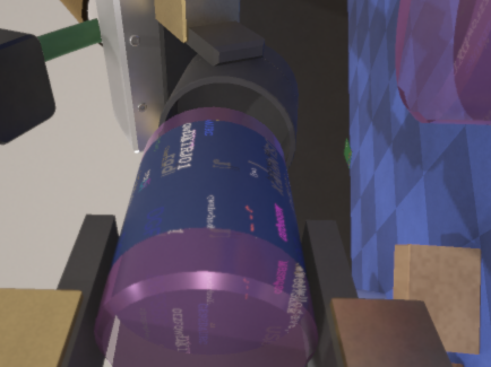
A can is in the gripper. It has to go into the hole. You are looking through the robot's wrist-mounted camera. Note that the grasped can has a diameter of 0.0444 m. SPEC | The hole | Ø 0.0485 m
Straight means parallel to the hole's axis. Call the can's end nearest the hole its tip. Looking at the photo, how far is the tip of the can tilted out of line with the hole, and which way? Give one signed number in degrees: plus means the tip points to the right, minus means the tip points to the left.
-8°
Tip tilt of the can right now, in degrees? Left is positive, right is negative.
+8°
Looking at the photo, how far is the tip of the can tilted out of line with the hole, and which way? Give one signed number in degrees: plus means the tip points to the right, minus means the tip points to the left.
-8°
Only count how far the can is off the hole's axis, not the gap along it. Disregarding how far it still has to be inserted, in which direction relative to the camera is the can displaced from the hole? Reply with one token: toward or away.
toward
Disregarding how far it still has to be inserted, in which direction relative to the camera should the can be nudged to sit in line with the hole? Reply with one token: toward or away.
away
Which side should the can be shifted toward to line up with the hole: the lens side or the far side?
the far side
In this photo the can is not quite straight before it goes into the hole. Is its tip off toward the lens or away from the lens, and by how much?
Away from the lens, 2°
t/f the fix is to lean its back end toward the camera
false
